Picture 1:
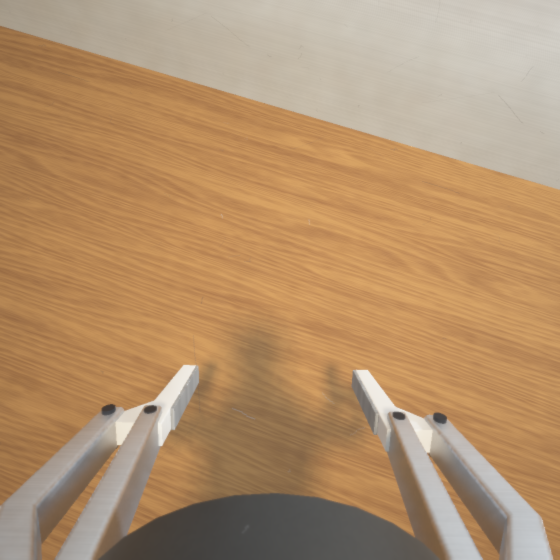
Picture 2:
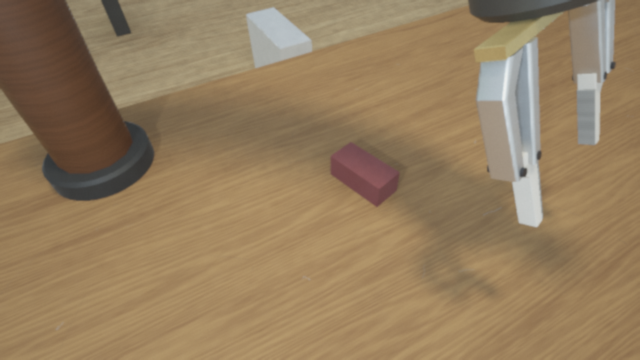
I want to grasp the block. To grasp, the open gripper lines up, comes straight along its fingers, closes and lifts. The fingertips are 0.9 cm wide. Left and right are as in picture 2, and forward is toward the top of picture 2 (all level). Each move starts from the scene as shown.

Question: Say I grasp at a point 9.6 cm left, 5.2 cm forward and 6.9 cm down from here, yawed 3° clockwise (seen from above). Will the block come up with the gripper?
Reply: Yes.

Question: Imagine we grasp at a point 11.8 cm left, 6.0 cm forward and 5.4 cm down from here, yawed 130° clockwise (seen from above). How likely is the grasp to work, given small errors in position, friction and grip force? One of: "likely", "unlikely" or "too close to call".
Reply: unlikely

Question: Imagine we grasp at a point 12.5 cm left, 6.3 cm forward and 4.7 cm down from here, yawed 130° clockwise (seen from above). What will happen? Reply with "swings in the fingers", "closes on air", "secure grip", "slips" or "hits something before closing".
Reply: closes on air

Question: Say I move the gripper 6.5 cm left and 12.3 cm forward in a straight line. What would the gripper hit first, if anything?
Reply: Nothing

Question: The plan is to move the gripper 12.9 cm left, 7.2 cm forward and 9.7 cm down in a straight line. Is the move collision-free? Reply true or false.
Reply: false

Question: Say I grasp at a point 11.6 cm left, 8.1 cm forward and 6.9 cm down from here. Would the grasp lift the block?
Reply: Yes

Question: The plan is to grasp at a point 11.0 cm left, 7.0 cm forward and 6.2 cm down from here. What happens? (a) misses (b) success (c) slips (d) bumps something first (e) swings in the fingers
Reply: b

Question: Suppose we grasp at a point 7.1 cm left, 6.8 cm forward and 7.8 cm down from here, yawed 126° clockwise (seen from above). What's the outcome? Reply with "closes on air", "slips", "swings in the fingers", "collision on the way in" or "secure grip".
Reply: collision on the way in

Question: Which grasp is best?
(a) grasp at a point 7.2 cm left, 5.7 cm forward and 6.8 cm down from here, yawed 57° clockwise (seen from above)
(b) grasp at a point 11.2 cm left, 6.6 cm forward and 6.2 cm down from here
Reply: (b)

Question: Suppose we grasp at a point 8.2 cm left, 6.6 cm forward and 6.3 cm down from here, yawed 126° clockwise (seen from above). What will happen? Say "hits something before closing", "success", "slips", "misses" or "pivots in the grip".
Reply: slips

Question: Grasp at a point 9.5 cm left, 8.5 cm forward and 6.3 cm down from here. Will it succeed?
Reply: Yes

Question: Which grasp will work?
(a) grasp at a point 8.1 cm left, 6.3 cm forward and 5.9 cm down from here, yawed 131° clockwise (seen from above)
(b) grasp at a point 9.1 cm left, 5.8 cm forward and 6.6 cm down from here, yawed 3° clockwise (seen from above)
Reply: (b)
